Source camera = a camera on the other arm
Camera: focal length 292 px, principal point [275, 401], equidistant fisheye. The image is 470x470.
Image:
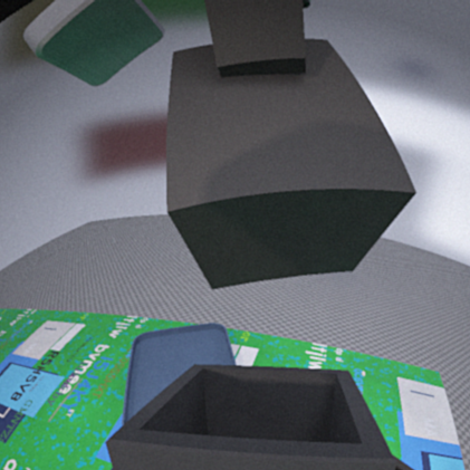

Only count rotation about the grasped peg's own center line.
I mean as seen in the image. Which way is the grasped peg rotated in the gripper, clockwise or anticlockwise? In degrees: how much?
Clockwise, 10°

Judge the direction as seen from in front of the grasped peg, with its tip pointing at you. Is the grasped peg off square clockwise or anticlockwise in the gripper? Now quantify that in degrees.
Clockwise, 10°

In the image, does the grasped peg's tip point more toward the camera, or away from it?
Toward
